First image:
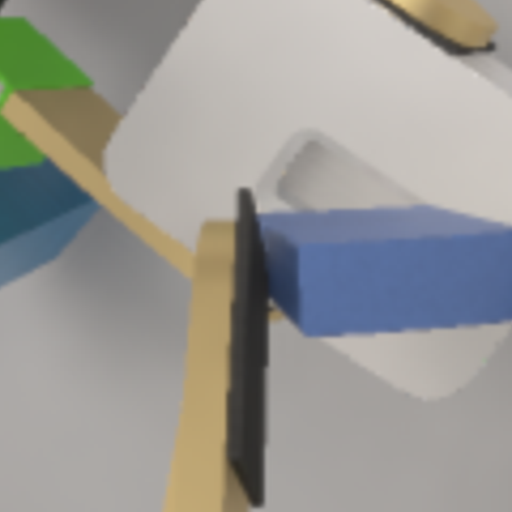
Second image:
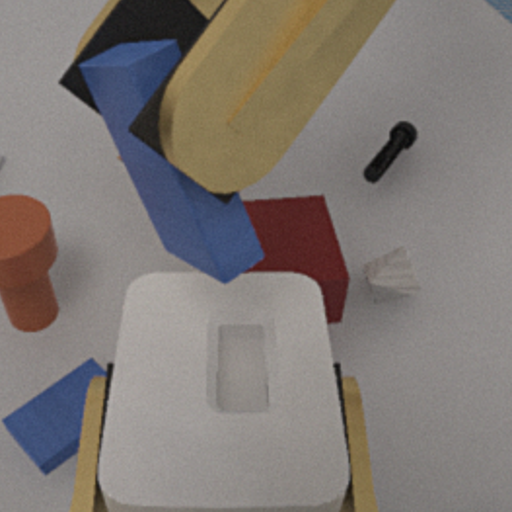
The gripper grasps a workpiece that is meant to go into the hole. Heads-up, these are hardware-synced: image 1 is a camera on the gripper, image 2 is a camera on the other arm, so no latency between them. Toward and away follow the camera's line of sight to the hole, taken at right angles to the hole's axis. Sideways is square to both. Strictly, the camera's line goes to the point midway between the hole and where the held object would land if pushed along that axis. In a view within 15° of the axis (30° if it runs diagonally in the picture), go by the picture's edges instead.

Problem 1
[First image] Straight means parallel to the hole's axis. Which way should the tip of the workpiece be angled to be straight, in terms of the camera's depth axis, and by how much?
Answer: Toward the camera, 20°

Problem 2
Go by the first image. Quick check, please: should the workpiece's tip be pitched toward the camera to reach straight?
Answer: Yes

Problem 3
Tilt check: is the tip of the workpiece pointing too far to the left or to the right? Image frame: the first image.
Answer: left

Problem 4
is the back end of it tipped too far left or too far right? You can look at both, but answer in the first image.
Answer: right

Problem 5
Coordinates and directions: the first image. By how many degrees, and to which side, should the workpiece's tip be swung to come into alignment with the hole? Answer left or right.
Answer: 12 degrees, right

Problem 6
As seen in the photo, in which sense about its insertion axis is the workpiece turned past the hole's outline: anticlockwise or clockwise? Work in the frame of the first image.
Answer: anticlockwise

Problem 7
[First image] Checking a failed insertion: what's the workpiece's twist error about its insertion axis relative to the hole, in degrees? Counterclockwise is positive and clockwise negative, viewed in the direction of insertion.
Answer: 36°

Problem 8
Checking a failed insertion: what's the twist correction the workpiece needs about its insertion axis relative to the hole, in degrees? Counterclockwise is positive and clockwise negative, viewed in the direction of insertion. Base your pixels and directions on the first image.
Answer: -36°

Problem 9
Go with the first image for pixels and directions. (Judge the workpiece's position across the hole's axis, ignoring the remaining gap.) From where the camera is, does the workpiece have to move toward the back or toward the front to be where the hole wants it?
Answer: back

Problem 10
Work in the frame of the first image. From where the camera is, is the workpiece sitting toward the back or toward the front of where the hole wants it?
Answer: front

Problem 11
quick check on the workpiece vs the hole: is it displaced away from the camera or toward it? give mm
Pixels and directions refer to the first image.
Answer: toward the camera, 5 mm
